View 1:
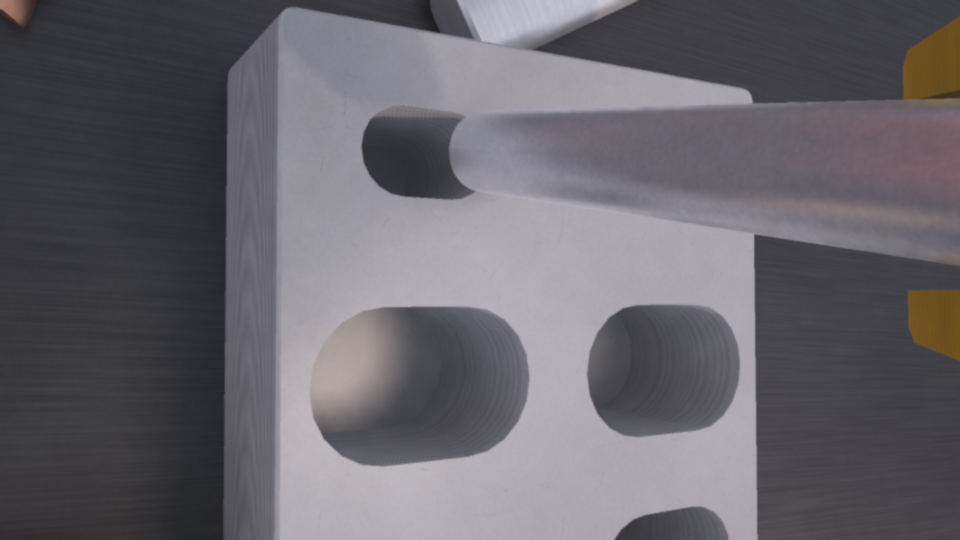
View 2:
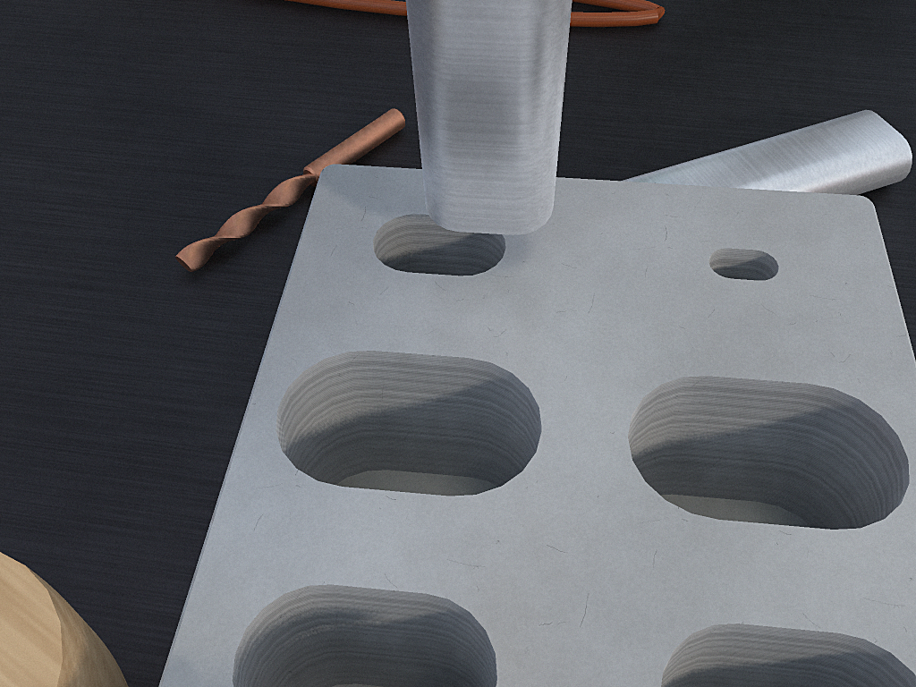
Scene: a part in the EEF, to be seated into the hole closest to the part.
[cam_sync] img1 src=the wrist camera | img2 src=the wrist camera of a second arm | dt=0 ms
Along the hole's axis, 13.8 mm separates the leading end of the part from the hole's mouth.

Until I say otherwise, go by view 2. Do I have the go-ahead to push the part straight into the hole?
No. Swing the part's back end 11 degrees away from the viewer, pivoting on its leading end. Move the part 11.6 mm to the left and 2.4 mm away from the viewer. Then push it straight in.
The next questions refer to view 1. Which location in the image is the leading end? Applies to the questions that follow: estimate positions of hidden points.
x=505, y=153
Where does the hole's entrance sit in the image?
x=428, y=153
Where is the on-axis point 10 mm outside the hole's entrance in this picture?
x=448, y=146
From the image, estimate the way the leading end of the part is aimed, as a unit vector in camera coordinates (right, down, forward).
[-0.49, -0.16, 0.86]
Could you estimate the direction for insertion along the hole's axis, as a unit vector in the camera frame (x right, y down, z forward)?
[-0.49, 0.03, 0.87]
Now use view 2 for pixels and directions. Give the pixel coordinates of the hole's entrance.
x=439, y=244
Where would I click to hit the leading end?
x=489, y=205
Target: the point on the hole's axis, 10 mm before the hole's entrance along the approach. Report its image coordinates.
x=437, y=212
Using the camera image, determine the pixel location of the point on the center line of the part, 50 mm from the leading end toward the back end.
x=488, y=30
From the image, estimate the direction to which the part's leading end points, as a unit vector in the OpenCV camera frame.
[0.03, 0.50, 0.87]
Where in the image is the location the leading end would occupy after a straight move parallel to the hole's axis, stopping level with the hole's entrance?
x=488, y=250
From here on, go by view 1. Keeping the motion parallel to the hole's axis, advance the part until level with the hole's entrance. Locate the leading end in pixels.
x=474, y=162
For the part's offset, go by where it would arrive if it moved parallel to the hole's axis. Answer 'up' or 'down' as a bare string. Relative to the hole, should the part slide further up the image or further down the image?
up
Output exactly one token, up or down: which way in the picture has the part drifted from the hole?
down
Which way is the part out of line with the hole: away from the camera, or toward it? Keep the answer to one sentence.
It is out of line away from the camera.
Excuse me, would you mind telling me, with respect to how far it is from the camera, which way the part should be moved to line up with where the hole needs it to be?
Nearer the camera
